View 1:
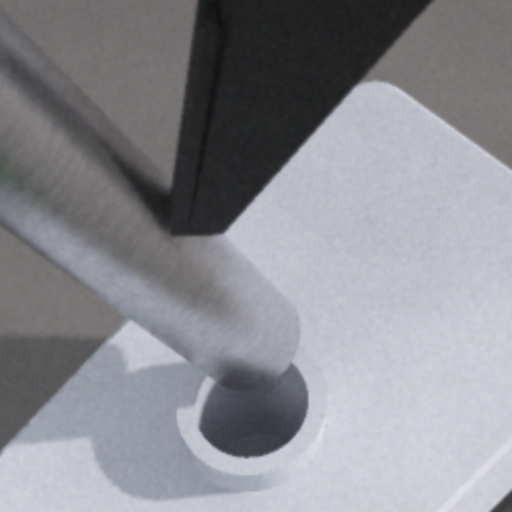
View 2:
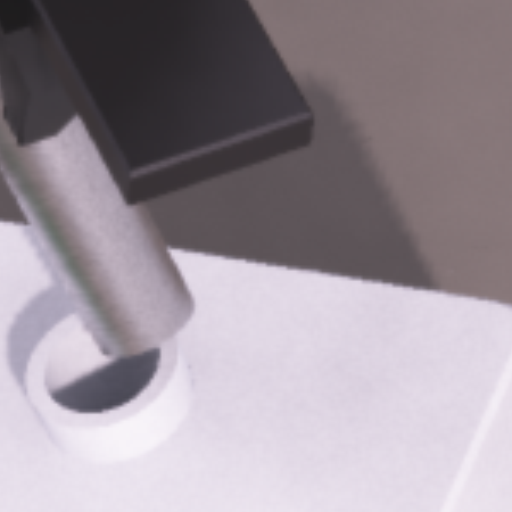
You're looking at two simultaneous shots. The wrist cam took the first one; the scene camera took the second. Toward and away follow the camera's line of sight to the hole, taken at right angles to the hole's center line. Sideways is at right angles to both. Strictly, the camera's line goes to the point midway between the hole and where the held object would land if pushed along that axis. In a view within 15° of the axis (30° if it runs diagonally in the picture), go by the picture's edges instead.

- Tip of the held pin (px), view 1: (251, 340)
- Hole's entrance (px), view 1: (250, 403)
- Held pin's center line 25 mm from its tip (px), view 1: (167, 268)
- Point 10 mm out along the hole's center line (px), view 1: (248, 374)
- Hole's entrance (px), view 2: (101, 365)
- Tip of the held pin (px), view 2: (146, 323)
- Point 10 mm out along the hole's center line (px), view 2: (79, 317)
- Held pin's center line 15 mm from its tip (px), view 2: (96, 230)
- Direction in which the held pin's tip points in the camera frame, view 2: [0.39, 0.75, 0.53]
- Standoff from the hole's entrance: 0.0036 m
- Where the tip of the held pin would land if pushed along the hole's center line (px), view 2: (154, 341)
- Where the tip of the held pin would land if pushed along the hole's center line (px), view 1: (252, 352)
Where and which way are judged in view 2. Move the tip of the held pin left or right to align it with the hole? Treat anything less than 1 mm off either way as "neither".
Left
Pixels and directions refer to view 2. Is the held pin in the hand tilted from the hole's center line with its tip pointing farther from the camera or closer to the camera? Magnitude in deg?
21 degrees closer
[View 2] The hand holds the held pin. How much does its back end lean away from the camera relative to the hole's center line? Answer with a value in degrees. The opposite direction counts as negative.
+21
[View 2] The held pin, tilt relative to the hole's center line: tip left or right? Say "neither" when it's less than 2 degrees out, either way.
Right
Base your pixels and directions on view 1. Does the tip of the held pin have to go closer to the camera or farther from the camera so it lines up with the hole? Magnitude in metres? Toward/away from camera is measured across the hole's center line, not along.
0.0074 m closer
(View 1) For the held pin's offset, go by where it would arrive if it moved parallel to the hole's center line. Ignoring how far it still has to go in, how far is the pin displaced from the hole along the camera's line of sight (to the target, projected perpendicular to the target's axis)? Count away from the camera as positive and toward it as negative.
+7.4 mm
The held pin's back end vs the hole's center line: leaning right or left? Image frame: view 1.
Left
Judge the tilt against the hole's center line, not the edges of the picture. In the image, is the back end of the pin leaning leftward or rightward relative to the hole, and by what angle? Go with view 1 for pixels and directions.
Leftward, 21°
